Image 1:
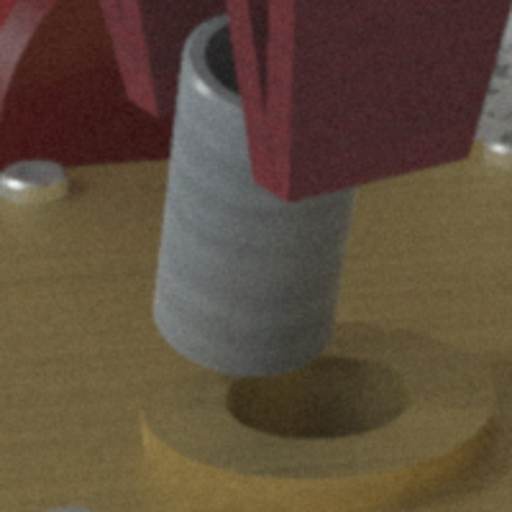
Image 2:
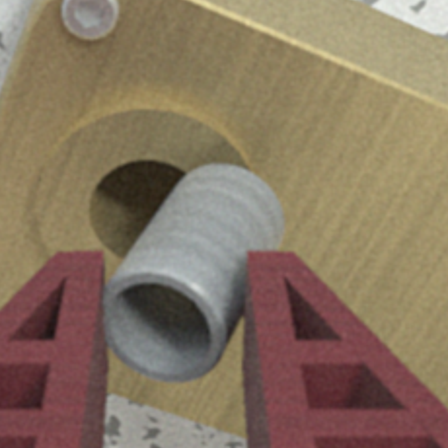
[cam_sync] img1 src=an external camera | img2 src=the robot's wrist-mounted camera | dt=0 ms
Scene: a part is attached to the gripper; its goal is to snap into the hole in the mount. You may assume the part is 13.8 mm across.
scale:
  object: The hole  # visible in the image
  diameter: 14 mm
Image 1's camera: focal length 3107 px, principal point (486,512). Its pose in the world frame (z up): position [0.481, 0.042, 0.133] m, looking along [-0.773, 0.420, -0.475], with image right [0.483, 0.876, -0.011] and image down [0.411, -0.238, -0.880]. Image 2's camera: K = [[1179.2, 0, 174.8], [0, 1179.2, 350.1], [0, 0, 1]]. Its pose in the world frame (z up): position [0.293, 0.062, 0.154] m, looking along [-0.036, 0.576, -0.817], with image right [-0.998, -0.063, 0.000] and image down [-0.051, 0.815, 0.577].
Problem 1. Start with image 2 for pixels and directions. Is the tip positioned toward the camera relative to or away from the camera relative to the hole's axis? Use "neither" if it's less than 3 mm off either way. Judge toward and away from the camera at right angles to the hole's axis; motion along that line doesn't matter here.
neither
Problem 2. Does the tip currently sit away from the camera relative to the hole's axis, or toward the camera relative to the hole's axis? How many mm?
0.9 mm toward
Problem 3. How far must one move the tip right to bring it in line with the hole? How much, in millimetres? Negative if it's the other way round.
-9.3
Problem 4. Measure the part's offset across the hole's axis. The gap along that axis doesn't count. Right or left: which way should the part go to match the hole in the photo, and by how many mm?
Left, 9.3 mm
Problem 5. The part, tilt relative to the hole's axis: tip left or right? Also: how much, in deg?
18° right
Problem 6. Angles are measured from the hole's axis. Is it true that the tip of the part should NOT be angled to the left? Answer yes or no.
no
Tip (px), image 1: (244,315)
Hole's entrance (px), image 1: (319,396)
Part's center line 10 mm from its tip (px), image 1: (259,213)
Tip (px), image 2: (226,218)
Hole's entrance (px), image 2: (147,212)
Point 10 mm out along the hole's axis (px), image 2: (145,255)
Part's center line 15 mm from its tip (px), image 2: (186,284)
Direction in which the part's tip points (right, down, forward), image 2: [0.32, -0.55, 0.77]
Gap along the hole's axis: 3.4 mm
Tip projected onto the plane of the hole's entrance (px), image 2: (225,204)
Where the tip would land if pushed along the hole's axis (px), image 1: (246,356)
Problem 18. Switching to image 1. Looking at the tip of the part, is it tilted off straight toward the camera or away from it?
Away
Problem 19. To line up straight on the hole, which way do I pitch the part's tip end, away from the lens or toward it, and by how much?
Toward the lens, 16°
